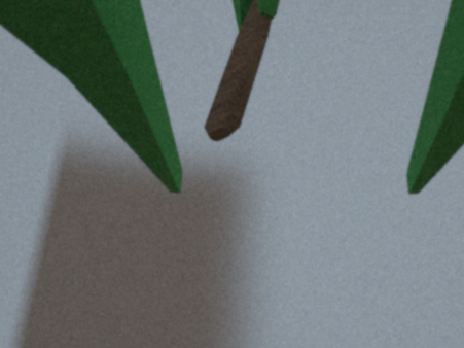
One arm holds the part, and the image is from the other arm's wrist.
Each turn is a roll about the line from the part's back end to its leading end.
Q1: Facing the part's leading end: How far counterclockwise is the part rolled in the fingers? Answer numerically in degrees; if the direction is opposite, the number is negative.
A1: -15
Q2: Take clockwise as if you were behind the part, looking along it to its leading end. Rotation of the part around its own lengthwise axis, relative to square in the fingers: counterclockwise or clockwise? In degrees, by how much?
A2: 15° counterclockwise
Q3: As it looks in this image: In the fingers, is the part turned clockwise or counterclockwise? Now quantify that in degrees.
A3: 15° clockwise
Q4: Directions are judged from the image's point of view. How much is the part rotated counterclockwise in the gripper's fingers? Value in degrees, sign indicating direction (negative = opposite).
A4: -15
